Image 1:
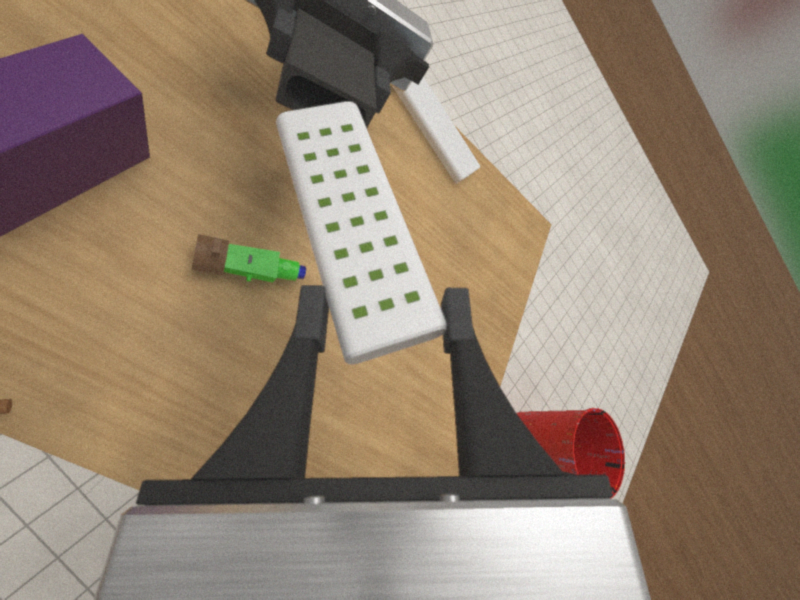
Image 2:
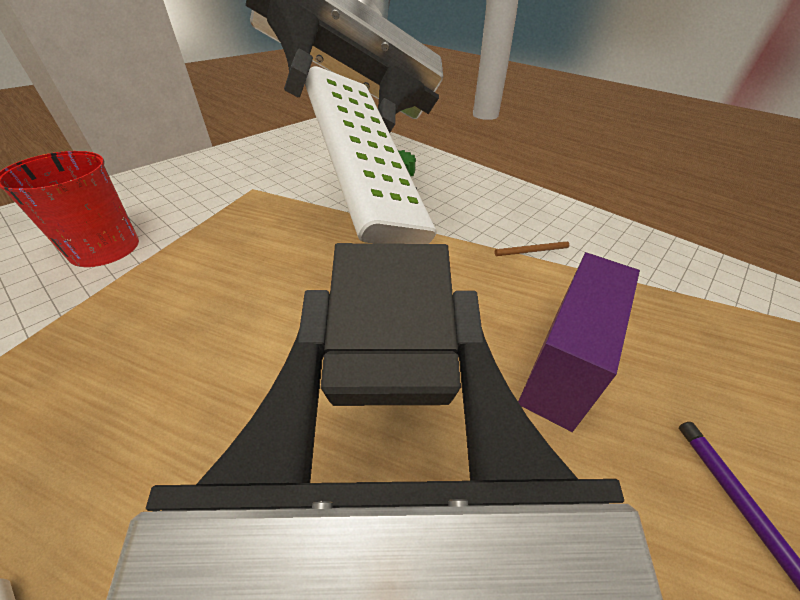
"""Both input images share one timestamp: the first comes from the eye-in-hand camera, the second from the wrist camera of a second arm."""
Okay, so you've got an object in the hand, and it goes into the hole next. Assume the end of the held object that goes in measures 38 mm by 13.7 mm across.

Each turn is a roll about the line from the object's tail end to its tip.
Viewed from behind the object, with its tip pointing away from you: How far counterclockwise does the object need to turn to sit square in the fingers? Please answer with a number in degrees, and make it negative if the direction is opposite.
2
